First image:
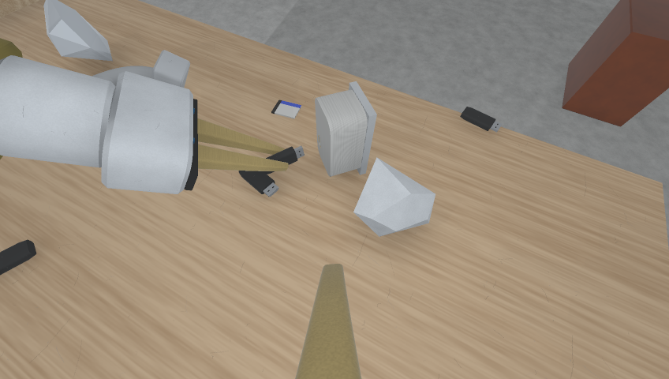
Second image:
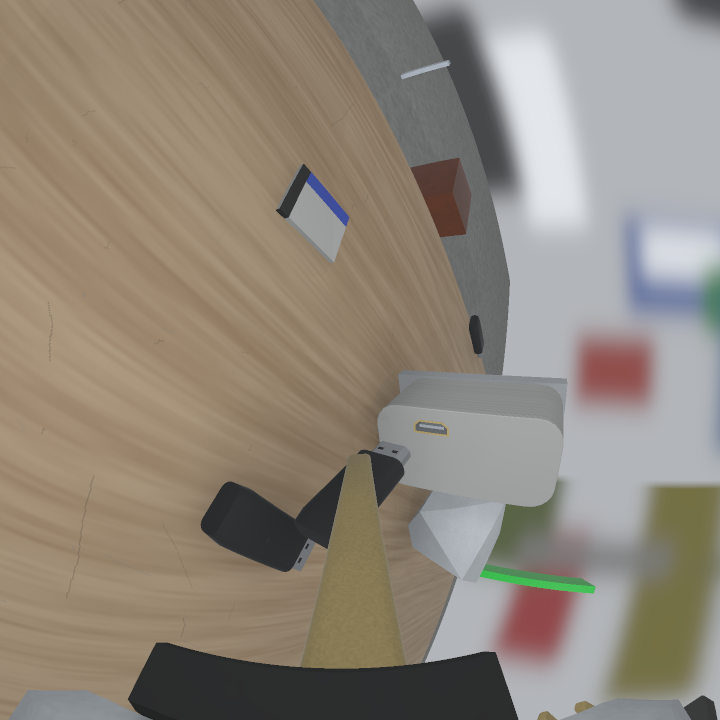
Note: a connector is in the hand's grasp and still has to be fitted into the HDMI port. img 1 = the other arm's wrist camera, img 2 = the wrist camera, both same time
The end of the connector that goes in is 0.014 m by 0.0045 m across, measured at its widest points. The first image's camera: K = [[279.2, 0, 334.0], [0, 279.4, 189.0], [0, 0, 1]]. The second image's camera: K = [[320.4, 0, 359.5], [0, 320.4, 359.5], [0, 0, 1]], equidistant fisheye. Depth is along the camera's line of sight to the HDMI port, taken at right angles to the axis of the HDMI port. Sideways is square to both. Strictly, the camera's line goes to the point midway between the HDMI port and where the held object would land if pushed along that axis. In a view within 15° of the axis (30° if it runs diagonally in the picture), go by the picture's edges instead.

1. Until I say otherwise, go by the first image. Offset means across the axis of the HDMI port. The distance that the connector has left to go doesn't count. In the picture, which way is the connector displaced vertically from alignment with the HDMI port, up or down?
Down
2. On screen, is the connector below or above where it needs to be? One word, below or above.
below
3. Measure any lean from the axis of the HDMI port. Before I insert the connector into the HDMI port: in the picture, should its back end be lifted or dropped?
Lifted
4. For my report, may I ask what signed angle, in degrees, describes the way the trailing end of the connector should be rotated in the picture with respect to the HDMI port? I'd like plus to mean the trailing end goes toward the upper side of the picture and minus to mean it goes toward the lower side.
+9°
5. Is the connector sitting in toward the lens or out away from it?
out
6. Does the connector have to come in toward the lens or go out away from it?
in
